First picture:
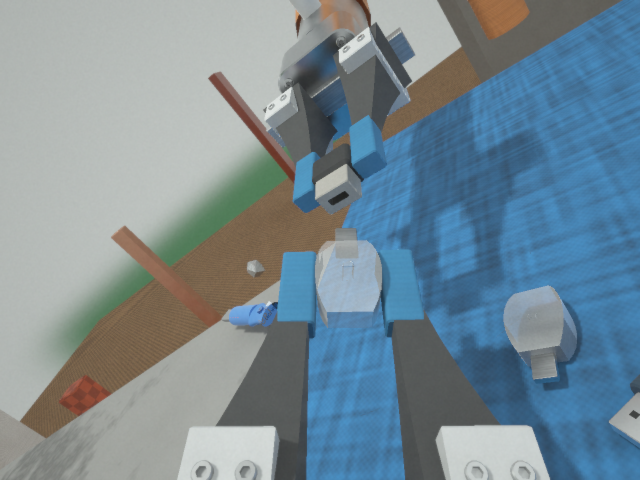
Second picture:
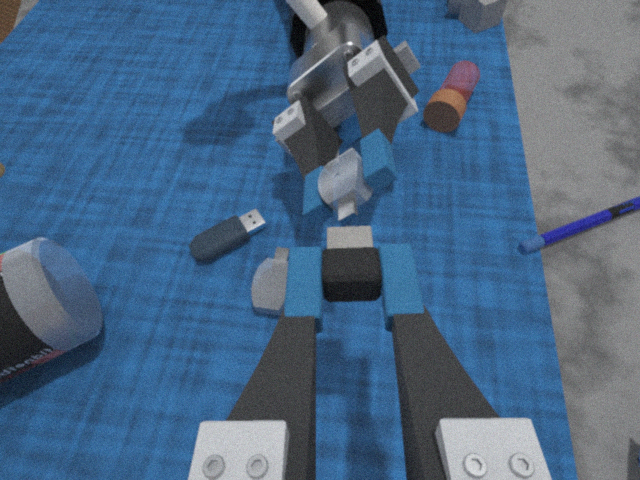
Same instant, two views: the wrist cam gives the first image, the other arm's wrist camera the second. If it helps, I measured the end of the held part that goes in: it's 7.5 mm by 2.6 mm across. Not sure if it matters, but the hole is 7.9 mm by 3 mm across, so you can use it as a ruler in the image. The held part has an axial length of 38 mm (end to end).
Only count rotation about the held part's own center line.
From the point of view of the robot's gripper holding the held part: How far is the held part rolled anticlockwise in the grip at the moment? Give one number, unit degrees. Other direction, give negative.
0.0
